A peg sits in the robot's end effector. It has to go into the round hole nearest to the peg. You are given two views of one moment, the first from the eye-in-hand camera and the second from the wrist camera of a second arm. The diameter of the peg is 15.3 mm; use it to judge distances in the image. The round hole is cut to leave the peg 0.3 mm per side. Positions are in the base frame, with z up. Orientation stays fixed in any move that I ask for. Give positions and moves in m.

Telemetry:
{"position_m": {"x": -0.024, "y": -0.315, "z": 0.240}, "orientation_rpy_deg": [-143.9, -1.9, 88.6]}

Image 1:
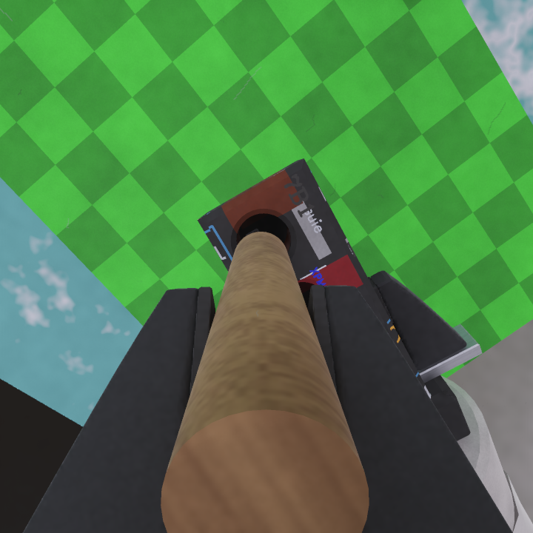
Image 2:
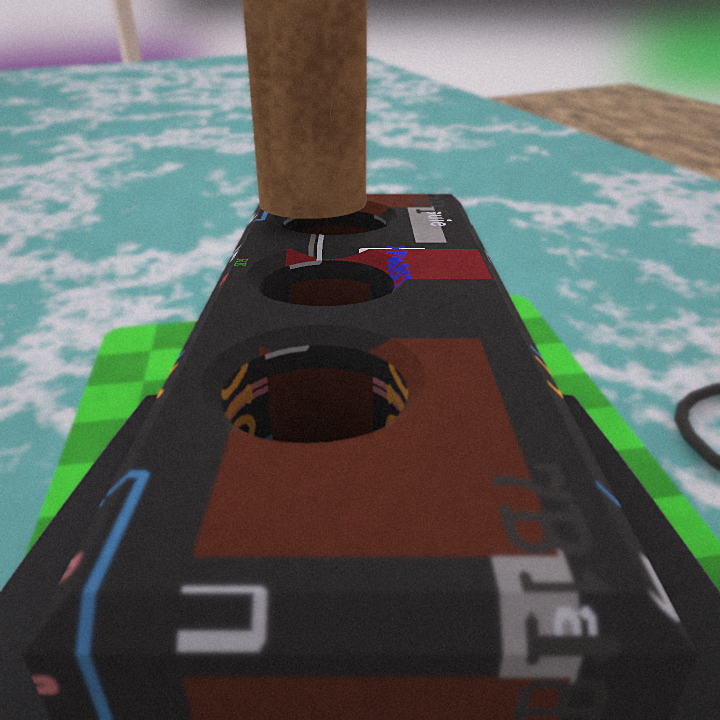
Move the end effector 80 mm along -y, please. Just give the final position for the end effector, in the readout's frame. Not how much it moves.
{"x": -0.024, "y": -0.395, "z": 0.240}
